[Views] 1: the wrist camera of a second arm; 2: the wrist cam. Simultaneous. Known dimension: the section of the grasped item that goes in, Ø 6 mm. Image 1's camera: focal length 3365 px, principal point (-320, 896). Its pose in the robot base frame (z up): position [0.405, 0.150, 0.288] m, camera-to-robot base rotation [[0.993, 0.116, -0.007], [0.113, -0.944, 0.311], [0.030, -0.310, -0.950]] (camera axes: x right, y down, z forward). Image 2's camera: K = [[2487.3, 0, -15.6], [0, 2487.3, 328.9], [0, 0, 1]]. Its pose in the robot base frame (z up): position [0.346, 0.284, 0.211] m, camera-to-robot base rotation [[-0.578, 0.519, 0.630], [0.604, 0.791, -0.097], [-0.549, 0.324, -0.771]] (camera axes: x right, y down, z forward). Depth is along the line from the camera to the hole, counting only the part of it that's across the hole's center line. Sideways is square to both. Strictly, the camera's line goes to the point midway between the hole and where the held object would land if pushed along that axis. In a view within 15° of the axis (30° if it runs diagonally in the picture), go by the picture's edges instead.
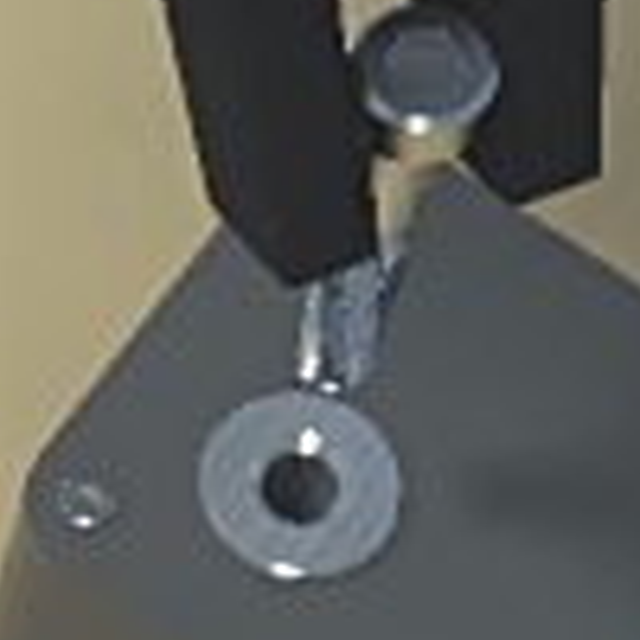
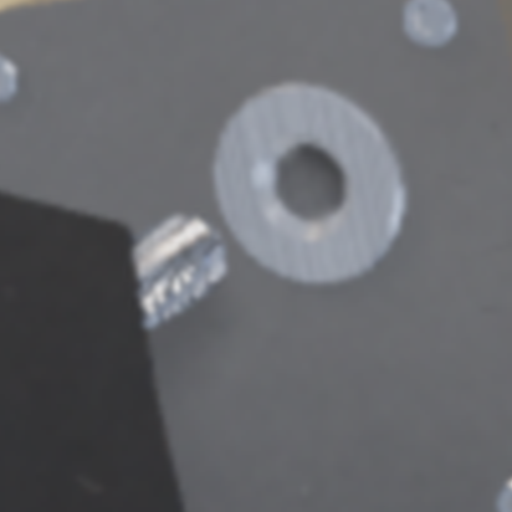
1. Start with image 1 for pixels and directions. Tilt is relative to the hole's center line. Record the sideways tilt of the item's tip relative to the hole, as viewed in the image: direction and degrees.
Right, 4°
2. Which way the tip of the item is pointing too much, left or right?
It points too much to the right.
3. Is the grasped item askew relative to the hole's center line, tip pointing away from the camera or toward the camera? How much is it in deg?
Away, 2°
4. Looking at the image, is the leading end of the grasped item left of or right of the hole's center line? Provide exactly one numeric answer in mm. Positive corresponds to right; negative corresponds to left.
-2
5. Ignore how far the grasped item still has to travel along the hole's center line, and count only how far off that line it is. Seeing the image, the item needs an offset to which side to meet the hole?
The right
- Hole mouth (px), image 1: (302, 481)
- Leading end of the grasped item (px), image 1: (332, 356)
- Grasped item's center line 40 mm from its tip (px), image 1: (424, 63)
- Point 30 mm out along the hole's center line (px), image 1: (389, 302)
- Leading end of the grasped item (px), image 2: (191, 254)
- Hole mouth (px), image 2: (303, 187)
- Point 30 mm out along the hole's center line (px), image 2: (106, 309)
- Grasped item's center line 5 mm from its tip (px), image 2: (159, 272)
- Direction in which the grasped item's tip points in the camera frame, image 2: [0.51, -0.28, 0.81]
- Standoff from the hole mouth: 21 mm
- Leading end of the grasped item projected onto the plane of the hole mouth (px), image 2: (321, 173)
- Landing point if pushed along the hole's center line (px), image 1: (276, 476)
